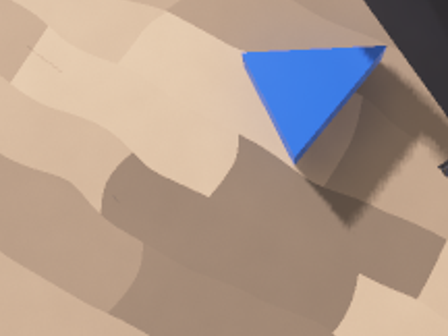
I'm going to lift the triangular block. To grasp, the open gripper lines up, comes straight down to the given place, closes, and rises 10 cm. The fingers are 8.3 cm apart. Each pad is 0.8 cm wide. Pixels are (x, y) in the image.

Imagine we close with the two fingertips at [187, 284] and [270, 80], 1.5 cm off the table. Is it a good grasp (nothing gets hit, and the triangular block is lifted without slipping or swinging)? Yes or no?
No
